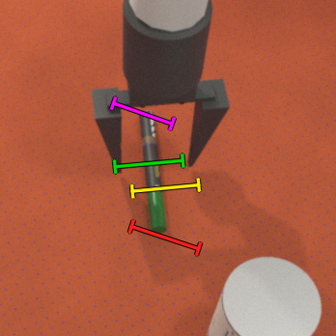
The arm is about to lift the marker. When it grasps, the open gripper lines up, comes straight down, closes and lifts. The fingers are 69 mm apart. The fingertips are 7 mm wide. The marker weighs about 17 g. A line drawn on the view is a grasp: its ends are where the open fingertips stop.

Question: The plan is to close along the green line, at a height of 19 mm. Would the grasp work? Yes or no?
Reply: No
